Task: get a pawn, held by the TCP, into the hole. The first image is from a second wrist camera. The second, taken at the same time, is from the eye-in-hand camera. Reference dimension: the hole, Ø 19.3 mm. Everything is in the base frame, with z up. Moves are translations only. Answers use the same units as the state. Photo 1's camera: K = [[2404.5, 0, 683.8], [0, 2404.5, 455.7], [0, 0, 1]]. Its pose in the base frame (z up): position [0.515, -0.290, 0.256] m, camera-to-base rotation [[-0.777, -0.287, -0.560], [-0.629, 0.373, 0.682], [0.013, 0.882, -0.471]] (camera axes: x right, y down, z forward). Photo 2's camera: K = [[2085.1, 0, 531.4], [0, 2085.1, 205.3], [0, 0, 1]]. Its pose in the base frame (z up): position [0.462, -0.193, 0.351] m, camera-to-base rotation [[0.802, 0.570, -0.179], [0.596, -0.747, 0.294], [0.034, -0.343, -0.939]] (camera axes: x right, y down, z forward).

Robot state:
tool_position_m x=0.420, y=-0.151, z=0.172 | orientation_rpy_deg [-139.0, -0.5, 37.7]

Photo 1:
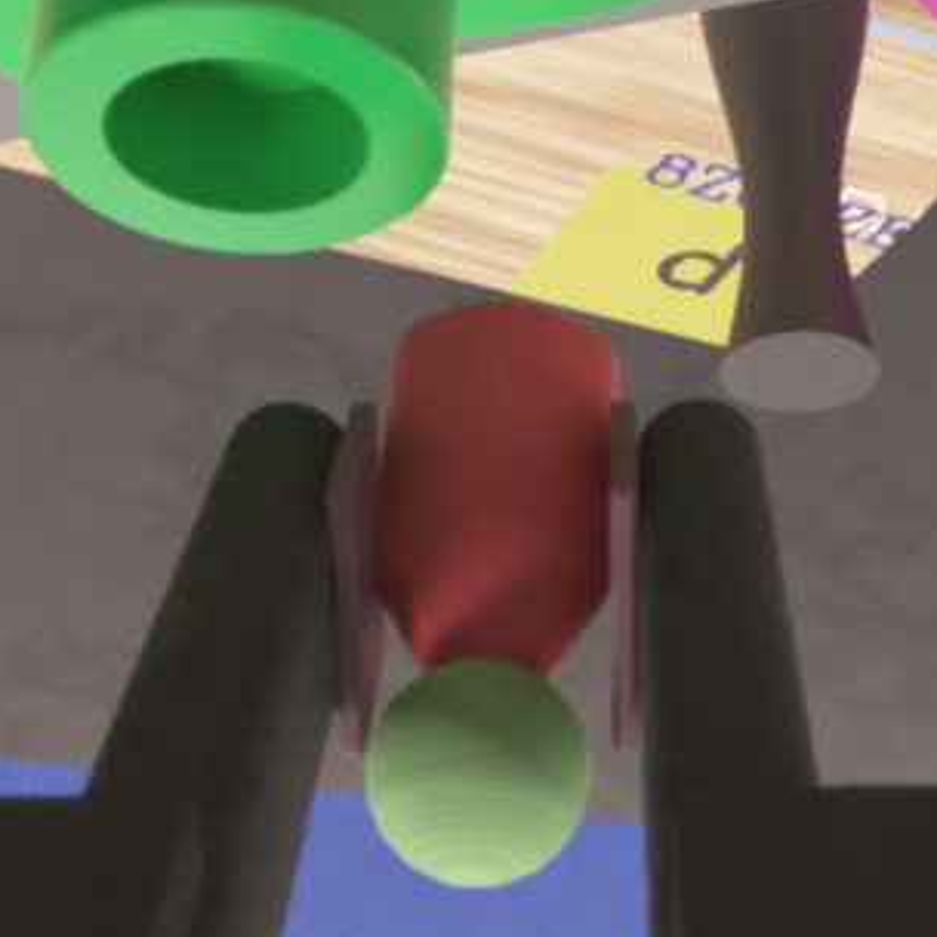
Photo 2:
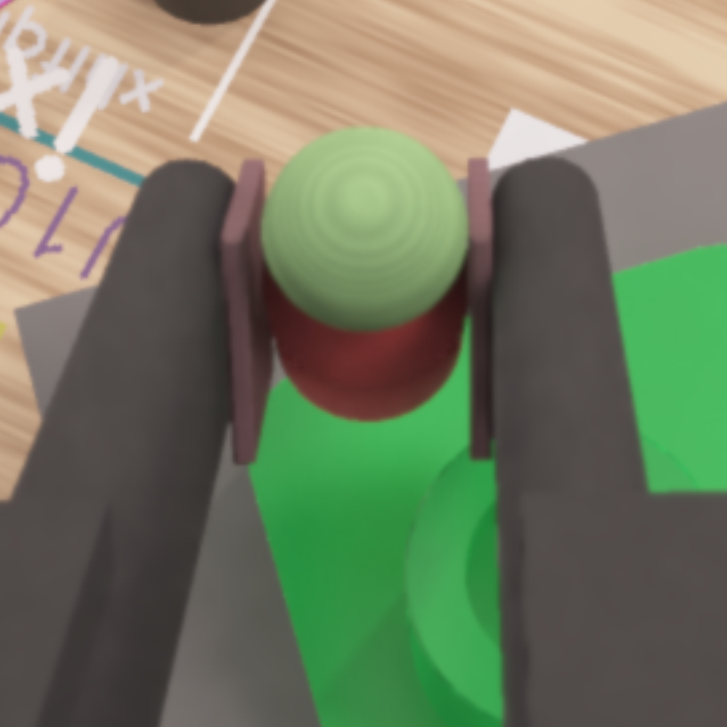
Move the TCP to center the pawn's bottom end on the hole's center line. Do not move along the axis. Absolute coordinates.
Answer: x=0.448, y=-0.157, z=0.172
